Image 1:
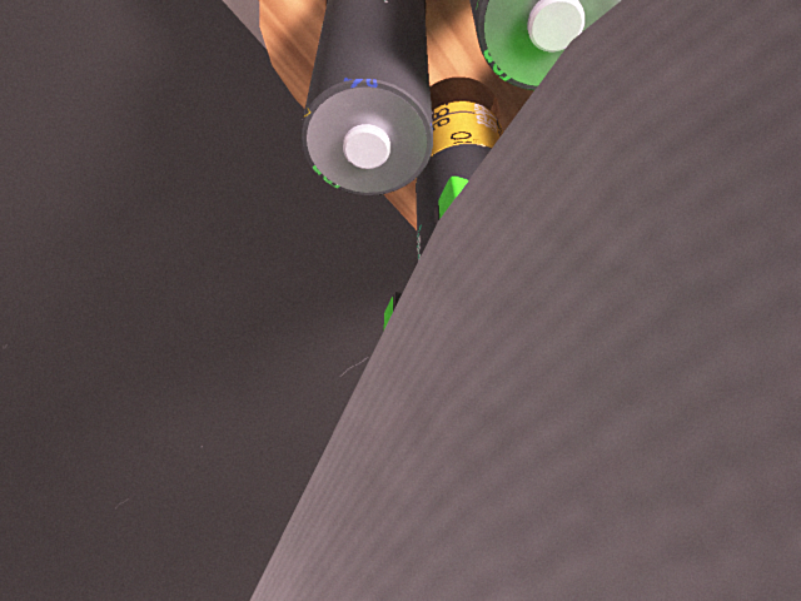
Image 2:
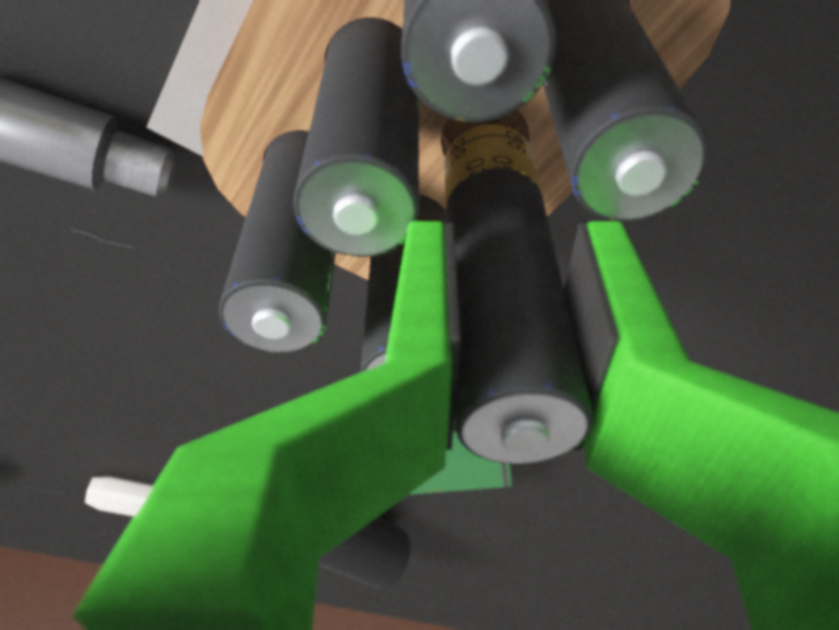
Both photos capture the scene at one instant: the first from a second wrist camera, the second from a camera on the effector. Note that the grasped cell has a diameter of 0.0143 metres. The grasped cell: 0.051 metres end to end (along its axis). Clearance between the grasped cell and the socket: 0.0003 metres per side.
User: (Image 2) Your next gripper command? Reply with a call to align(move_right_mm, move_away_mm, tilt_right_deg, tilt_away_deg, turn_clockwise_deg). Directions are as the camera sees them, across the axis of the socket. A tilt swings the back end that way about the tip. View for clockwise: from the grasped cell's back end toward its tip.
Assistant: align(0.0, 0.0, 0, 0, 0)
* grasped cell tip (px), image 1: (458,141)
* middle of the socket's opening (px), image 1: (455,118)
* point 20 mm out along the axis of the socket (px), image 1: (464,189)
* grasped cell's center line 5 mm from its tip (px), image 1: (460,158)
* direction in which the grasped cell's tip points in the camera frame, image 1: [0.00, -0.73, 0.69]
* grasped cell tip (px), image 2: (488,163)
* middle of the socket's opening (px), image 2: (484,140)
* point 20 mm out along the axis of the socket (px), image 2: (494,214)
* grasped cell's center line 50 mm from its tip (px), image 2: (524,431)
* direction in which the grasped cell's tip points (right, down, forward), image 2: [0.00, -0.73, 0.69]
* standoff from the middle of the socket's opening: 7 mm
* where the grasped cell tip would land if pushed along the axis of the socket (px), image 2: (485,140)
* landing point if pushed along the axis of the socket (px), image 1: (455,118)
